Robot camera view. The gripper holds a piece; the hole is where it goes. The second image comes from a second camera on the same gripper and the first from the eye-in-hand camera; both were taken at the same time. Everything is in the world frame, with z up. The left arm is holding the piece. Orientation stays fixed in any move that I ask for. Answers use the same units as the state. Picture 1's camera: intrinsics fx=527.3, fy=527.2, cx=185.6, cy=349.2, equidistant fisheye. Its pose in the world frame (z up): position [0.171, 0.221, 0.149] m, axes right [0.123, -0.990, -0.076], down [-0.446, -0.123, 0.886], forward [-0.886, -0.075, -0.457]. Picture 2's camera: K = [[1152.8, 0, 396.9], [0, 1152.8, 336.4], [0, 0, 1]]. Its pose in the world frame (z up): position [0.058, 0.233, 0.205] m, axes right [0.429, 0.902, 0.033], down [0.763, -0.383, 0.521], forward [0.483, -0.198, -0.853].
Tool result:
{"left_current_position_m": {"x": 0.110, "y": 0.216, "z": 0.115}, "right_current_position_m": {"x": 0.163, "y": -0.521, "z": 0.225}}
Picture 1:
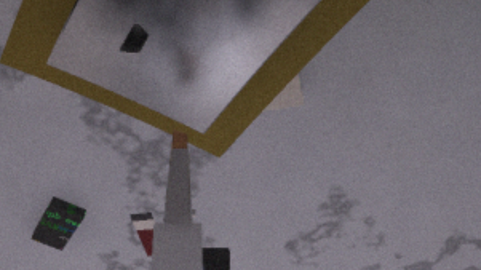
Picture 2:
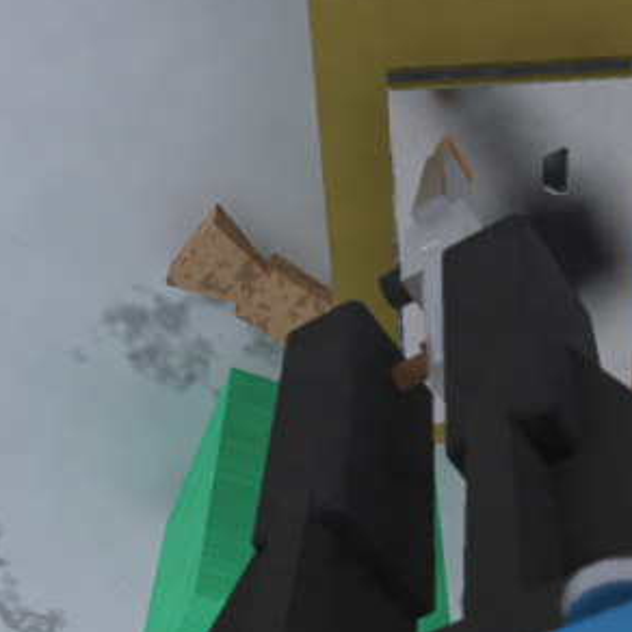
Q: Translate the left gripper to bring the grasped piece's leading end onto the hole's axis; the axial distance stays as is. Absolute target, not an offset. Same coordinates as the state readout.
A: {"x": 0.123, "y": 0.226, "z": 0.115}
